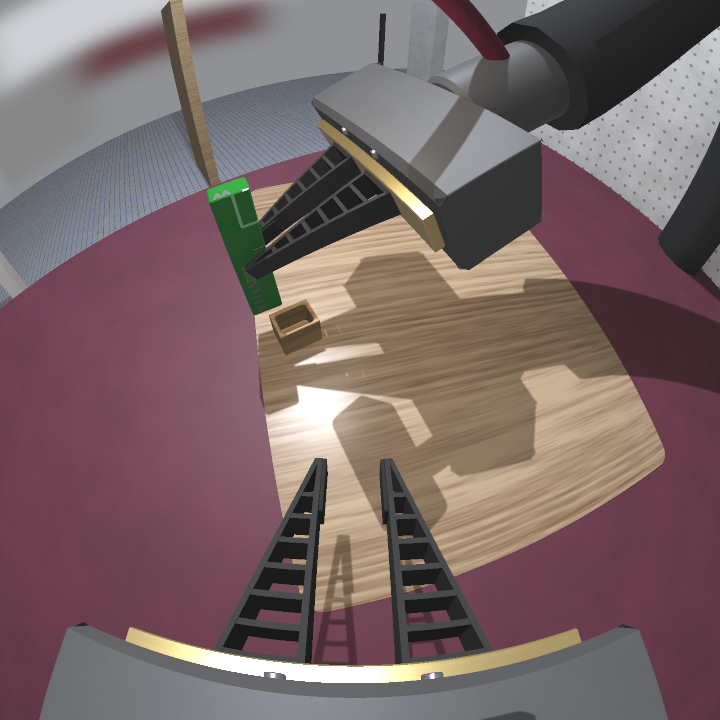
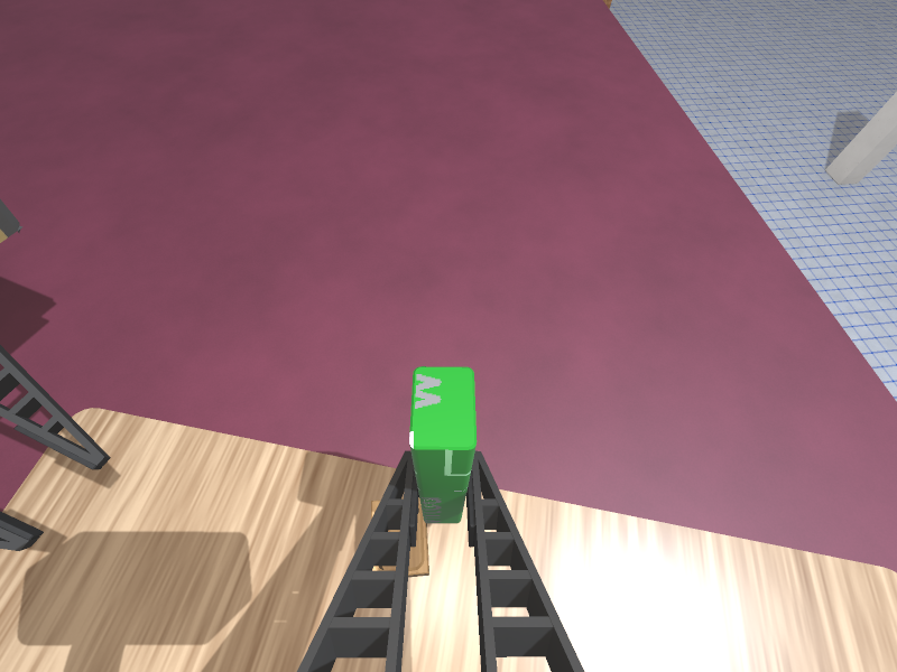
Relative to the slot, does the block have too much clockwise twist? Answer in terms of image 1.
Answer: Yes.
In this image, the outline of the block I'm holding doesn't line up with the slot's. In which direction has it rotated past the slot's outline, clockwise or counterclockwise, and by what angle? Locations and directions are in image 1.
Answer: Clockwise, 5°.
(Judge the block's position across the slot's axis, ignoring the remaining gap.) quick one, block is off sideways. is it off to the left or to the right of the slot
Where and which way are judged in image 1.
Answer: to the left
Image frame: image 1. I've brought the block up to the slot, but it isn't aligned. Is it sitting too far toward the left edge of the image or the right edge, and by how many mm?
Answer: The left edge, 15 mm
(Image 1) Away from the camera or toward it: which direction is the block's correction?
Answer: Toward the camera.
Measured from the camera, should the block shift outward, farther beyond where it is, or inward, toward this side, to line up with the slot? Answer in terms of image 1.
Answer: Inward
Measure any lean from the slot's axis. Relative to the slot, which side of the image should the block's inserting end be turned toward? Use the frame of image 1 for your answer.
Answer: Left
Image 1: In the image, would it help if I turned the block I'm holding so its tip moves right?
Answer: No
